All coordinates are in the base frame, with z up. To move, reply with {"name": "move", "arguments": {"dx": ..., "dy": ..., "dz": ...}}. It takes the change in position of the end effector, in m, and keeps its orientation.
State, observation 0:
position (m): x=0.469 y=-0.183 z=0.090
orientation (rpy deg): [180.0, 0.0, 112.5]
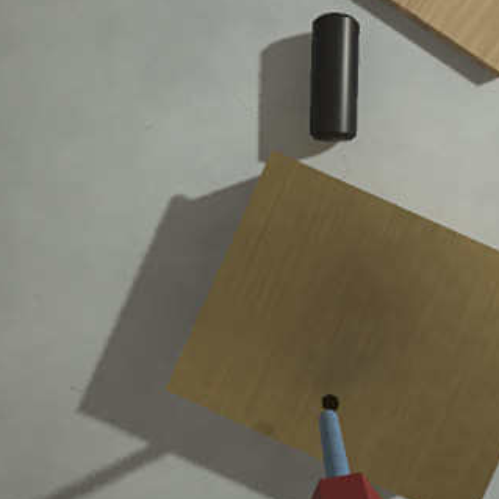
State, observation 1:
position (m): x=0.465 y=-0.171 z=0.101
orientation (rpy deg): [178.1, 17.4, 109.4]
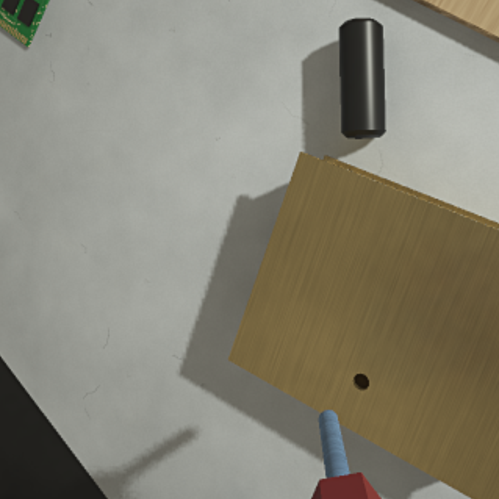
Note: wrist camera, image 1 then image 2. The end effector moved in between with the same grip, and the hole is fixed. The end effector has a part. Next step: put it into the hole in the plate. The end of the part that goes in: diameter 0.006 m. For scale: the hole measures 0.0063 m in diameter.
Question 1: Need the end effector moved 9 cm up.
{"name": "move", "arguments": {"dx": 0.000, "dy": 0.000, "dz": 0.090}}
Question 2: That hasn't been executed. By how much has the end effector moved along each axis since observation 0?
x=-0.004 y=0.012 z=0.011
